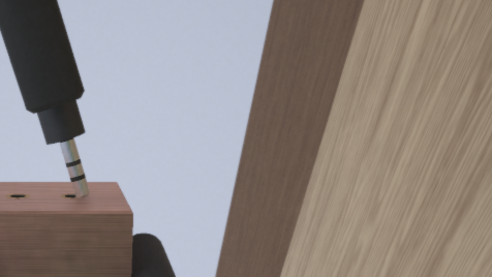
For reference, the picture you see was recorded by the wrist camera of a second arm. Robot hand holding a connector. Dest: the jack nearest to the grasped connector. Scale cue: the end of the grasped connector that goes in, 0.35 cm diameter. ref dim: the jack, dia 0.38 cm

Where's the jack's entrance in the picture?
(72, 196)

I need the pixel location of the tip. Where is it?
(83, 196)

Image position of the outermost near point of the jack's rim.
(72, 197)

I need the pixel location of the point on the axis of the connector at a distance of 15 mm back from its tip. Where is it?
(64, 133)

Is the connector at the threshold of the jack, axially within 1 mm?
yes

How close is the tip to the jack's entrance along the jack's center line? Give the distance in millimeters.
0.5 mm

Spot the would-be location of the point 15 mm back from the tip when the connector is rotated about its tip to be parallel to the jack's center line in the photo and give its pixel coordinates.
(84, 130)

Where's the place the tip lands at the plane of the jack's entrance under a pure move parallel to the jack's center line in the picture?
(83, 198)

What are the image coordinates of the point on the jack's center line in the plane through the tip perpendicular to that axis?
(72, 194)

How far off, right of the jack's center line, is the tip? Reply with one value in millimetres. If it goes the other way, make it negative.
2.6

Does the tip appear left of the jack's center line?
no

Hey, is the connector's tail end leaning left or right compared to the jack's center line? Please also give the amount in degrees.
17° left

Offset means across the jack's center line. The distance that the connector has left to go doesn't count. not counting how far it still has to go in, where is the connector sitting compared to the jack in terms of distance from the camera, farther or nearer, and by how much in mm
nearer, 2.5 mm

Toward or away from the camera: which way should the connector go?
Away from the camera
